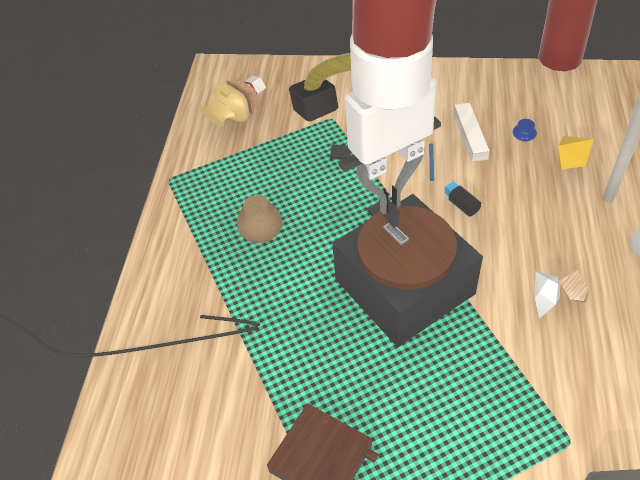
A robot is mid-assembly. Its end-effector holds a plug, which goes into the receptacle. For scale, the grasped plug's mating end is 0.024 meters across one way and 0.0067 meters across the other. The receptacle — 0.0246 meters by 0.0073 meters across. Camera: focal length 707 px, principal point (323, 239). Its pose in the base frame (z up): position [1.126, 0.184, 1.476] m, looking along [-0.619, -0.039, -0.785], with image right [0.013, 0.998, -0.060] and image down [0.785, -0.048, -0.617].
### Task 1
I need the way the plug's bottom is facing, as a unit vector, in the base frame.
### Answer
[0.02, 0.00, -1.00]

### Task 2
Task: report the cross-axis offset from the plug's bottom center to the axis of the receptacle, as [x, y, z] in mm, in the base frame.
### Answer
[1.6, 6.6, 0.0]

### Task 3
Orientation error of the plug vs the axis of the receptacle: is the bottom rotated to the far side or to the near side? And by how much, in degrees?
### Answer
1° to the near side

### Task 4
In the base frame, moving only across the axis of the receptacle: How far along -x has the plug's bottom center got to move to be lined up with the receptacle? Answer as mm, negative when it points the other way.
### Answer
-1.6

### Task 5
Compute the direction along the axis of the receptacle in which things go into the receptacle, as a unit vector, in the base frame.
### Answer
[0.00, 0.00, -1.00]

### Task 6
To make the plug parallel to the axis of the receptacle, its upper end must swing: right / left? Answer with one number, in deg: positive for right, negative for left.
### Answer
0

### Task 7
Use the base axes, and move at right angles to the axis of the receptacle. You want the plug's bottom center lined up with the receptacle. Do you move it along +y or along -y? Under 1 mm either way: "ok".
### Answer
+y

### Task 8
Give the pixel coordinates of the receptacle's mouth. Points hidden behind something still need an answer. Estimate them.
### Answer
(396, 232)

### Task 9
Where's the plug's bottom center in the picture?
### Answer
(389, 218)

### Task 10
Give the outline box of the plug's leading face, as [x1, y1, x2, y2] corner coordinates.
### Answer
[379, 209, 399, 228]

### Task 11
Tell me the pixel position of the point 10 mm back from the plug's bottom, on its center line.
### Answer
(389, 212)

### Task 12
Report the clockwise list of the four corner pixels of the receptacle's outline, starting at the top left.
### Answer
(385, 226), (391, 222), (407, 238), (401, 241)

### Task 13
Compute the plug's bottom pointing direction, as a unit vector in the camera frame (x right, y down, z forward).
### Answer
[0.06, 0.63, 0.77]

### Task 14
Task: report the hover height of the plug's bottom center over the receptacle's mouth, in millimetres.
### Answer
19.0

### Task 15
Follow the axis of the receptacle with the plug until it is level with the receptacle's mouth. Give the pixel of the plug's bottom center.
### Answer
(389, 231)

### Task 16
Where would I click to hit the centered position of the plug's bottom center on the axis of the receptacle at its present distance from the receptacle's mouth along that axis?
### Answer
(396, 219)
